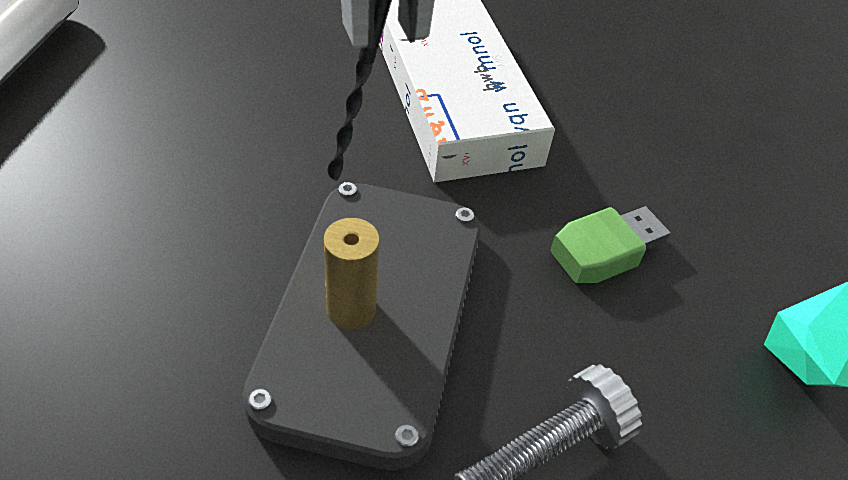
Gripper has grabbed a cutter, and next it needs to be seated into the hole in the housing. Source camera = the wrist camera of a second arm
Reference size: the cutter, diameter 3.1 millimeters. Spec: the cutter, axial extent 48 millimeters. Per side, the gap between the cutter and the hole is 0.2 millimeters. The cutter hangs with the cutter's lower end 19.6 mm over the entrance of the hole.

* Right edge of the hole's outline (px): (359, 238)
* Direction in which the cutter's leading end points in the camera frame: [-0.30, 0.78, 0.54]
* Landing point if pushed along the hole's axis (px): (334, 237)
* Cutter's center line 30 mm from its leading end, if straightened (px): (329, 58)
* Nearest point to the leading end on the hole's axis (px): (351, 177)
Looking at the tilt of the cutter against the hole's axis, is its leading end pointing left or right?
Left
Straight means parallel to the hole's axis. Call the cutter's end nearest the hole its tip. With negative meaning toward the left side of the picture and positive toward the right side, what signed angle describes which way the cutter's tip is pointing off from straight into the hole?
-15°
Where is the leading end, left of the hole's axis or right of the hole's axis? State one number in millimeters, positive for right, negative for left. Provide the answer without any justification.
-3.9
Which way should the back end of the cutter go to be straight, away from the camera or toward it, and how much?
Toward the camera, 13 degrees.
